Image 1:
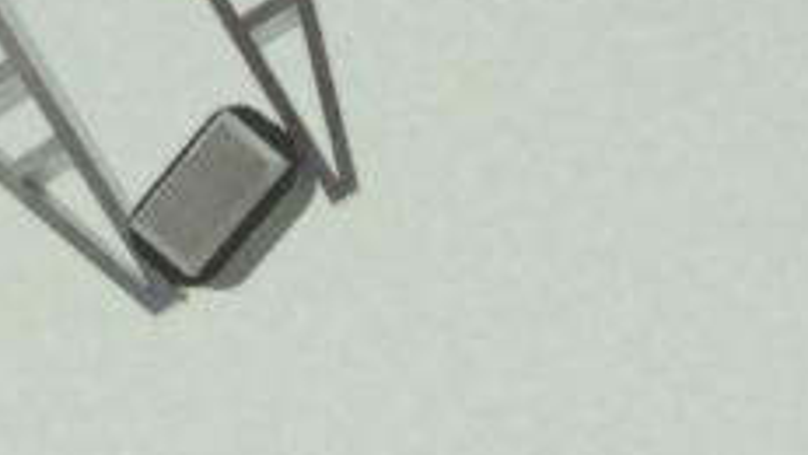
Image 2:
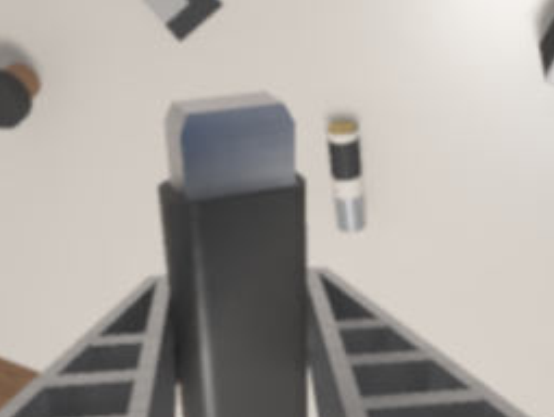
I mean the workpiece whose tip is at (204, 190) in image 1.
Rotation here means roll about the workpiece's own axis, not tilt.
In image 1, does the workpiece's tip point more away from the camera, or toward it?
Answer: Toward

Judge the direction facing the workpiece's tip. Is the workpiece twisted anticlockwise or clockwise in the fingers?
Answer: Anticlockwise
